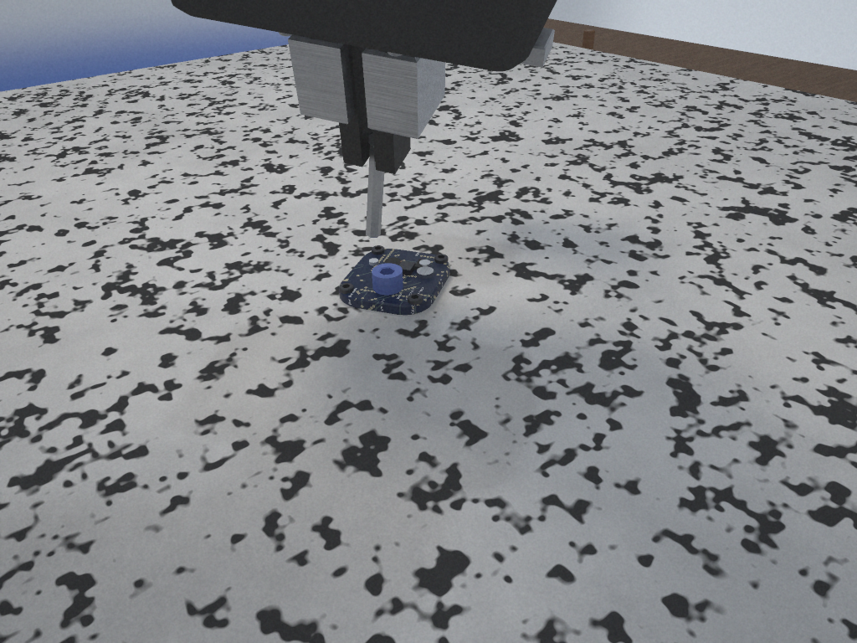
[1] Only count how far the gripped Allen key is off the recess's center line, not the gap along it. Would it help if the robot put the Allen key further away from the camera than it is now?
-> Yes
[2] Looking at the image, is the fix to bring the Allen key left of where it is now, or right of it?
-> The fix is to bring it right.
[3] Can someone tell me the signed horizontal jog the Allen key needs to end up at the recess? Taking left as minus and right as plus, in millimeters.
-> +4.6 mm
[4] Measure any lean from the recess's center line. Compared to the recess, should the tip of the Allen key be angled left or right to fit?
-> Right.
